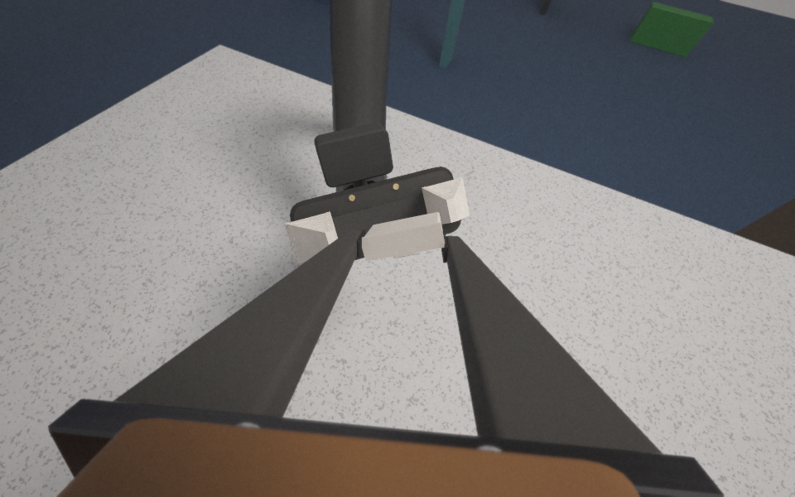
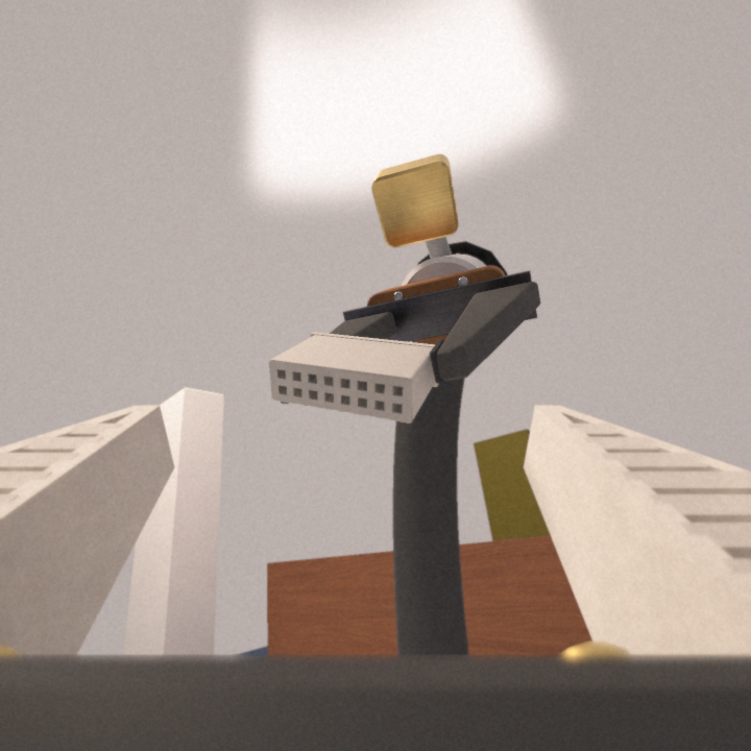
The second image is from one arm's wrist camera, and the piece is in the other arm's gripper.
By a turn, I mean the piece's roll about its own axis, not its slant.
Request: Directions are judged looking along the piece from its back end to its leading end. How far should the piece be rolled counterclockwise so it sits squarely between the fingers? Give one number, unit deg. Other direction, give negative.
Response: -16
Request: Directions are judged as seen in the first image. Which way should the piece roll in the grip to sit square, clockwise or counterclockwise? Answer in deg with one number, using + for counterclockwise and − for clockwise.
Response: -16
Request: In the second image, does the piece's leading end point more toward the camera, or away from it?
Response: toward
